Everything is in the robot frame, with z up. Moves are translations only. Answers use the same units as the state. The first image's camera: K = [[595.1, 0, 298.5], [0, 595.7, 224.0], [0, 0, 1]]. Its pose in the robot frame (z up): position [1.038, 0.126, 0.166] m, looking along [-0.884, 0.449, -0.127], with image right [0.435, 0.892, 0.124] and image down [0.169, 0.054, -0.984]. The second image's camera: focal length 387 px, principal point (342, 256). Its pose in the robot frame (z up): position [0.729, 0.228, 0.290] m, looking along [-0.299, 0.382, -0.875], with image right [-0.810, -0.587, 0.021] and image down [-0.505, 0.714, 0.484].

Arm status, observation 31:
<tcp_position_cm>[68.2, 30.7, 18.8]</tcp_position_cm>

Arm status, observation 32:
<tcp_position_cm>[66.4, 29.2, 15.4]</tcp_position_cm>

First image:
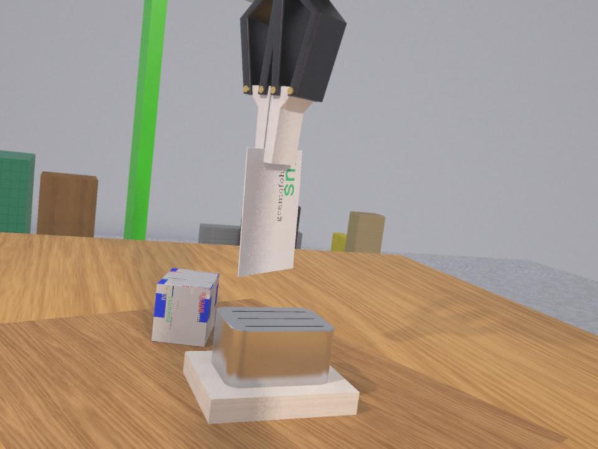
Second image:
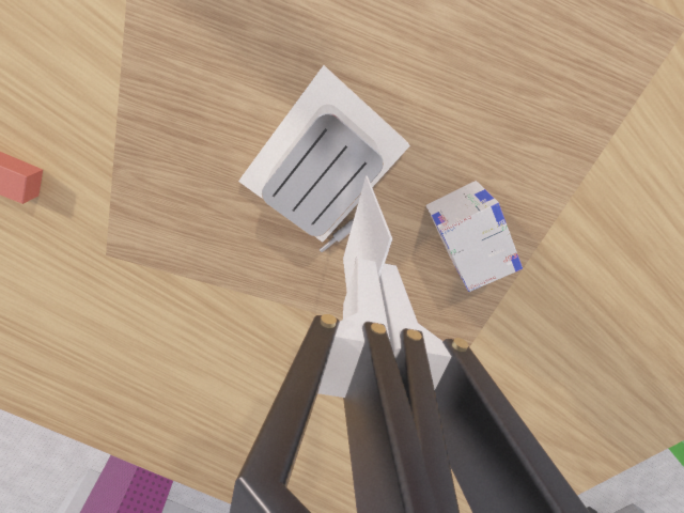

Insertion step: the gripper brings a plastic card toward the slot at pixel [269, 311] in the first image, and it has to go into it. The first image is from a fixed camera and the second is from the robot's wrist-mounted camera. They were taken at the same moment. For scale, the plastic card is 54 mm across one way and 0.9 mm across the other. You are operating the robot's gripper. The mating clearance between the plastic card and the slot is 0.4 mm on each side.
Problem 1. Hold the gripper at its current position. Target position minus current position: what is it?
[0.0, 0.0, 0.0]
